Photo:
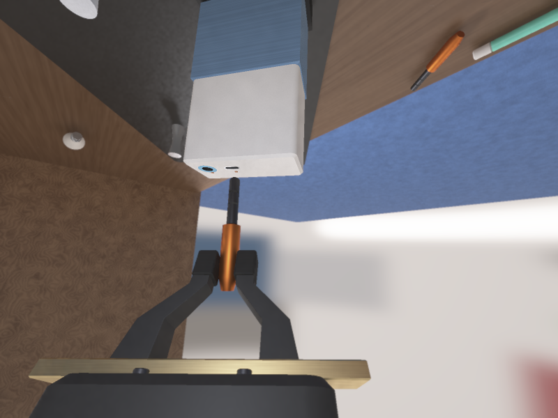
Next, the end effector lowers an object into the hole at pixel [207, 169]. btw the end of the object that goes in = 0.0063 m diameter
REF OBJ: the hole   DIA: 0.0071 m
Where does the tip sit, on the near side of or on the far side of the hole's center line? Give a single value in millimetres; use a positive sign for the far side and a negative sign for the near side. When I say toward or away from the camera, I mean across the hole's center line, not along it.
-9.7
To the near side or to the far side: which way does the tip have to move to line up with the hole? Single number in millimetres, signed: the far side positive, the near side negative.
9.7
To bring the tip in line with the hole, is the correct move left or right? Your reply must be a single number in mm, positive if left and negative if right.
17.2
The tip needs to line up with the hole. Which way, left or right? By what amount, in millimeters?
Left, 17.2 mm
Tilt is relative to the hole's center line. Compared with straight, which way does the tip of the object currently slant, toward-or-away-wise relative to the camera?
Away from the camera
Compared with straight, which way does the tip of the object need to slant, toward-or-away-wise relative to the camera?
Toward the camera
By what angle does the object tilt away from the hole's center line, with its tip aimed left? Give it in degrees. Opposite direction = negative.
0
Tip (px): (235, 178)
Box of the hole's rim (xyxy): [201, 167, 213, 171]
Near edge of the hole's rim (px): (207, 167)
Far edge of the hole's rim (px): (207, 170)
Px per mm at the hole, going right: 1.6
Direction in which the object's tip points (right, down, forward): [0.01, -0.96, 0.29]
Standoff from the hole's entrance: 7.1 mm
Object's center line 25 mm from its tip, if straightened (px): (231, 218)
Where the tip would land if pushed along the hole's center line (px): (235, 167)
